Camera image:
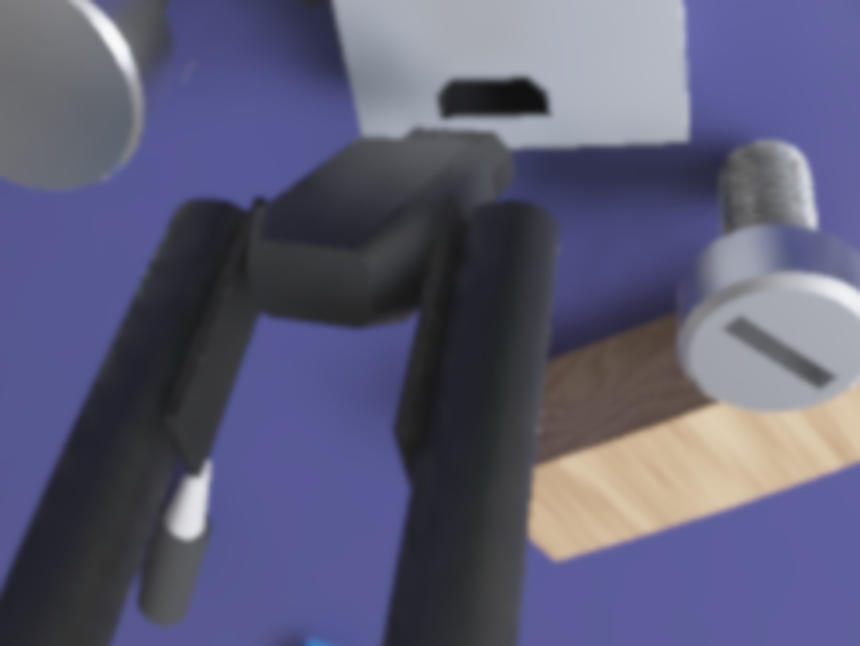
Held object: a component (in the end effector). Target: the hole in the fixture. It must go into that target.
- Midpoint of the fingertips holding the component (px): [361, 226]
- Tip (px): [456, 151]
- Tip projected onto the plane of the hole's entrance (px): [469, 98]
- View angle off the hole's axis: 36 degrees
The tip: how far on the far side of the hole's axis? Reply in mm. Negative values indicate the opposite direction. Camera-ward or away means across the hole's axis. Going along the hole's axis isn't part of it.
1.0
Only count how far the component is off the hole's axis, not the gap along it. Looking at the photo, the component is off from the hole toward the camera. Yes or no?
No
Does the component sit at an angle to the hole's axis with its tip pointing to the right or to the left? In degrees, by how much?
15 degrees right
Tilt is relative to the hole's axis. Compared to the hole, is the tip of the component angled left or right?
Right.
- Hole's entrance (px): [492, 97]
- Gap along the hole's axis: 13.9 mm
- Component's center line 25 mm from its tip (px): [393, 209]
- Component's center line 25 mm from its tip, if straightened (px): [431, 265]
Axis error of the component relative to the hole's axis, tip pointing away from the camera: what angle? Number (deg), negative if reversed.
16
